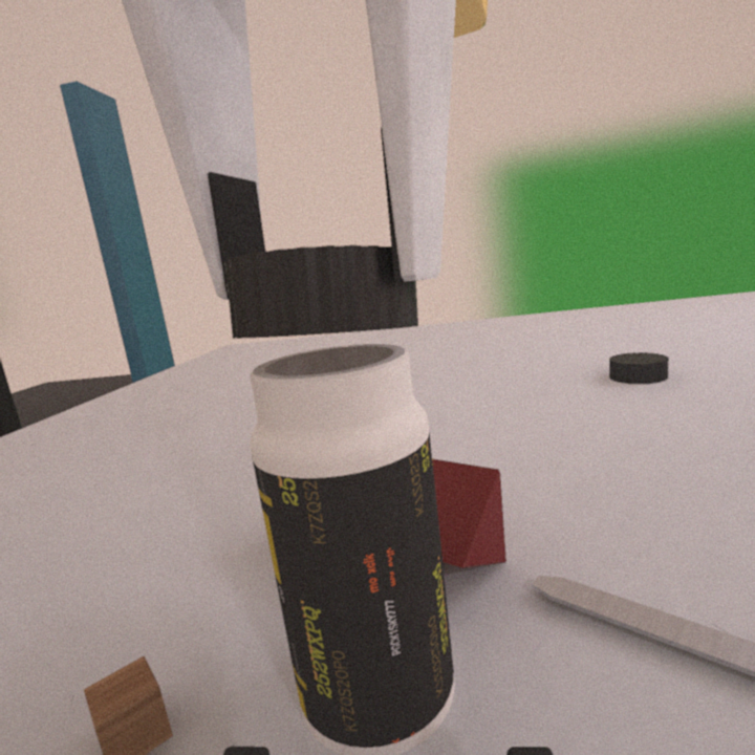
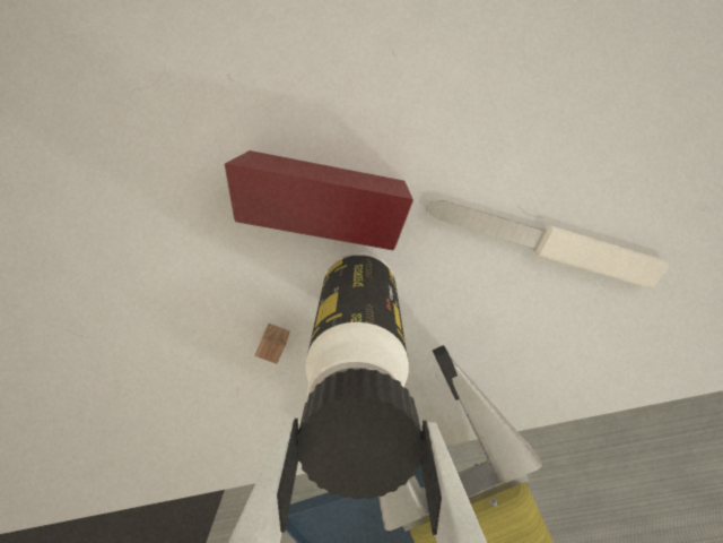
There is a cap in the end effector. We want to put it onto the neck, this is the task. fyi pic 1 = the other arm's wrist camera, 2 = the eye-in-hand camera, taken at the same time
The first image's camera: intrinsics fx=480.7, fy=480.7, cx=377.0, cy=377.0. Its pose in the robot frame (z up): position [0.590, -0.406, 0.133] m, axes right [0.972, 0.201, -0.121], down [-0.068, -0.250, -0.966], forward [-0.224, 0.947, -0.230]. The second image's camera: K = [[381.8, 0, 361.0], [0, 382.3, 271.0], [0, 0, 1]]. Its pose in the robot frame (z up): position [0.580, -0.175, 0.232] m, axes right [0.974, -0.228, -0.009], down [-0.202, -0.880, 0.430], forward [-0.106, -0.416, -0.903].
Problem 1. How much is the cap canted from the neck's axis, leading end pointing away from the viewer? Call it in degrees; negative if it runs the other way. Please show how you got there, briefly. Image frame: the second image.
Leading end at (360, 417)
10 mm back along its center line: (360, 435)
If it were straight, that would be at (359, 438)
The difference has a component of 2.4 px toward the viewer
At about 1.9 px/mm, that's 2.4 / 1.9 = 1.3 mm
Its tail end leans asin(1.3 / 10) = 7° that way, so its leading end points away from the viewer
Final answer: 7
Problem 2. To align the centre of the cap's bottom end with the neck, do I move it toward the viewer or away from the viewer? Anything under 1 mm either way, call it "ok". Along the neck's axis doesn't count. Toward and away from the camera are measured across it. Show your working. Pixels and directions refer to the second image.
The second image: leading end at (360, 417), neck at (356, 399)
The first image: leading end at (327, 331), neck at (329, 359)
Let g be the gap along the axis, d the offset away from the second image's camera, and s the offset to the right in the second image
s ≈ 1.8 mm
In the second image it looks 6.8 mm out along the axis: 0.69 g + 0.72 d - 0.01 s = 6.8
In the first image it looks 7.0 mm out along the axis: 0.98 g - 0.15 d - 0.1 s = 7.0
Solving: g = 7.7 mm, d = 2.1 mm
Final answer: toward
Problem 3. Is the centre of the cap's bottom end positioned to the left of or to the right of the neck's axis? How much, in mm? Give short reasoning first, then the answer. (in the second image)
Leading end at (360, 417), neck at (356, 399)
Gap along the axis ≈ 7.6 mm
Pushed straight on, it lands at (360, 403)
Its miss has a component of 4.3 px to the right
Scale that way ≈ 2.38 px/mm
Offset = 4.3 / 2.38 = 1.8 mm
Final answer: right, 1.8 mm
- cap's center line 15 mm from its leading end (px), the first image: (322, 271)
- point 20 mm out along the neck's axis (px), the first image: (318, 281)
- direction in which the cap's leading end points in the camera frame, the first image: [0.06, 0.99, 0.12]
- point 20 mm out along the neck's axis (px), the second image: (355, 439)
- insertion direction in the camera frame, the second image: [0.01, -0.43, 0.90]
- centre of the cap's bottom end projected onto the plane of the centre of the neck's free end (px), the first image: (331, 360)
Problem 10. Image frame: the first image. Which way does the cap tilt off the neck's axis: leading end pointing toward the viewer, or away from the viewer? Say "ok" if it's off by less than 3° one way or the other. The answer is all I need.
toward
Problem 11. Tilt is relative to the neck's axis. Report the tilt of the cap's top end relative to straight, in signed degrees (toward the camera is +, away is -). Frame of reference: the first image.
-6°
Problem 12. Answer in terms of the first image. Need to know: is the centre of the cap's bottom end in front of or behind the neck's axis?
in front
